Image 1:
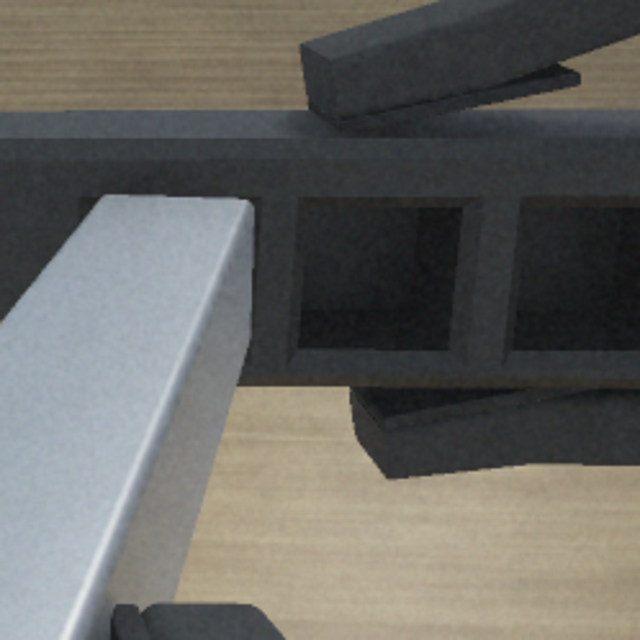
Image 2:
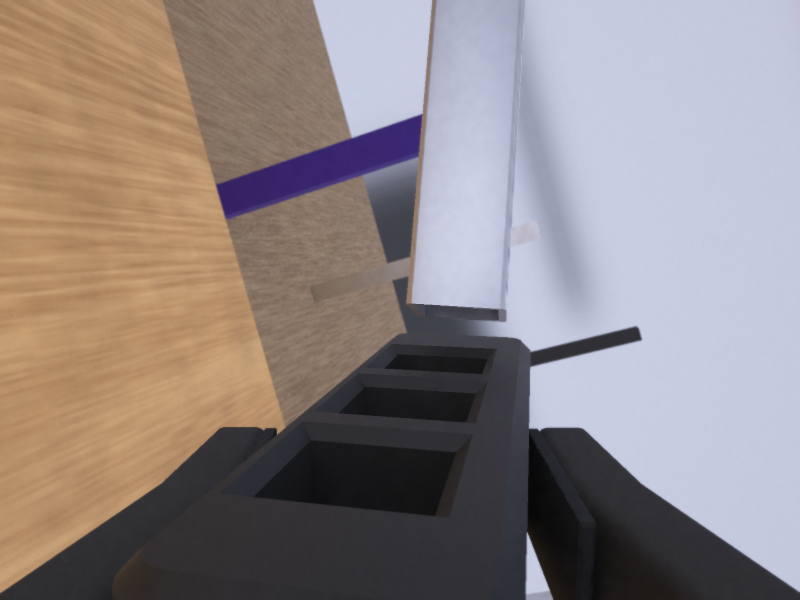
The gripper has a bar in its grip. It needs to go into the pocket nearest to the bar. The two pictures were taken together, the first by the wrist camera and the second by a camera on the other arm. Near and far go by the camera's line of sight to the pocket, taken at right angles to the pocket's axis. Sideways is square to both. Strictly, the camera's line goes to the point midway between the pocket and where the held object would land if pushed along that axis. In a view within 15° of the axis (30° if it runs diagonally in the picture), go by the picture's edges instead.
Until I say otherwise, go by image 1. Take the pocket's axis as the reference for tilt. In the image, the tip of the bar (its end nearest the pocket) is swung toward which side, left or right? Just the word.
right
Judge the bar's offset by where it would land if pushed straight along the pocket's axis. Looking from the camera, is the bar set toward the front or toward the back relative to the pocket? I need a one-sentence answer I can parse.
It is set toward the front.
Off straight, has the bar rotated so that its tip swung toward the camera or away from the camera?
Away from the camera
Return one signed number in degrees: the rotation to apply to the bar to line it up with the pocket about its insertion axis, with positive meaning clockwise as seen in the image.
2
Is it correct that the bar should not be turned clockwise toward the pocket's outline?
No
